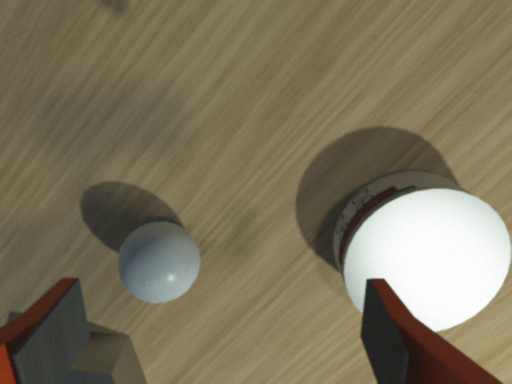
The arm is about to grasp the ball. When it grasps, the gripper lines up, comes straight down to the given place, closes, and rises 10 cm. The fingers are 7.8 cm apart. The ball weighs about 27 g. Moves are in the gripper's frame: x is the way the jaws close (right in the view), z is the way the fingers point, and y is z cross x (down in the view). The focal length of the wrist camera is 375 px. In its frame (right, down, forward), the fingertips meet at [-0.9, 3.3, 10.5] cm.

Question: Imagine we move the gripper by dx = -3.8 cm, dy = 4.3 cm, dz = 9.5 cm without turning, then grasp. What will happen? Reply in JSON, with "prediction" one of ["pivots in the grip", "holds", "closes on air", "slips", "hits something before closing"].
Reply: {"prediction": "holds"}

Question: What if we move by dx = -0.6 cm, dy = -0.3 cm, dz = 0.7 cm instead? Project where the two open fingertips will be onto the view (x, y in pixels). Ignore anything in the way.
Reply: [74, 283] and [338, 283]

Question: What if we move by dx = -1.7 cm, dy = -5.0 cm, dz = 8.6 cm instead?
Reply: [114, 96] and [286, 96]

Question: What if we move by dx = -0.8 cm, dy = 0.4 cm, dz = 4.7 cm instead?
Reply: [118, 243] and [312, 243]

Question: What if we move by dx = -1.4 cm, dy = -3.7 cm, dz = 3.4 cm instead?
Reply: [68, 150] and [302, 150]

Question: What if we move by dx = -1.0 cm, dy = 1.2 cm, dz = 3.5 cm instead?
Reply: [103, 277] and [309, 277]
